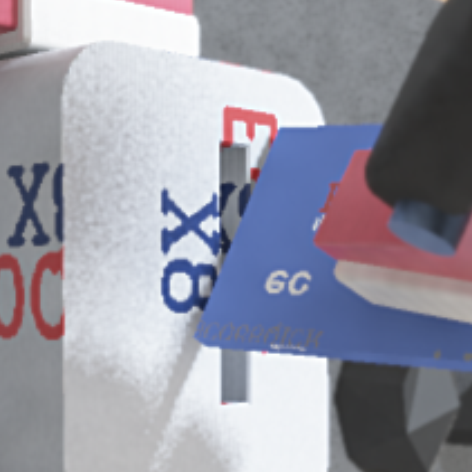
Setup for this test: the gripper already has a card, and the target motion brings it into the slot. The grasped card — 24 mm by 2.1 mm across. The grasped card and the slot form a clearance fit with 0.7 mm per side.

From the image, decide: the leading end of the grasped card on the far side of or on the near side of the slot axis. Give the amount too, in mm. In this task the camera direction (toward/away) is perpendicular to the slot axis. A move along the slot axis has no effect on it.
Far side, 0.6 mm

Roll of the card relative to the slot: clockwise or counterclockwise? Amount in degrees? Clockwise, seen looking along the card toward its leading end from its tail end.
Clockwise, 29°

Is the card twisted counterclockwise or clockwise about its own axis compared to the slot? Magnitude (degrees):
Clockwise, 29°

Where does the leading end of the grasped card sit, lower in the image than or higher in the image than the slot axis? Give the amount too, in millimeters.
Higher, 4.1 mm

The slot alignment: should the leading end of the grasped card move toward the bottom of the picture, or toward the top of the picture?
Down

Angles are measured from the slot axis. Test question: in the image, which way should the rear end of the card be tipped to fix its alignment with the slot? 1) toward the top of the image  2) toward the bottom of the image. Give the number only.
1

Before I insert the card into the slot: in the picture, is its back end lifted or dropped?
Dropped

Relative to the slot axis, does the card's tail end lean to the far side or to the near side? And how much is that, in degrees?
Far side, 5°

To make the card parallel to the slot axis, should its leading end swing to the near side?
No
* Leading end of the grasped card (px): (242,233)
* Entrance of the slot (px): (235,275)
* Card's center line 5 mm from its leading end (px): (282,234)
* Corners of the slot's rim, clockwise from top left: (221,144), (248,147), (249,402), (223,405)
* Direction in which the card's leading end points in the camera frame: [-0.86, -0.06, 0.50]
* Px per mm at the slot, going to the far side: 7.4
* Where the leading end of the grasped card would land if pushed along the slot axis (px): (238,233)
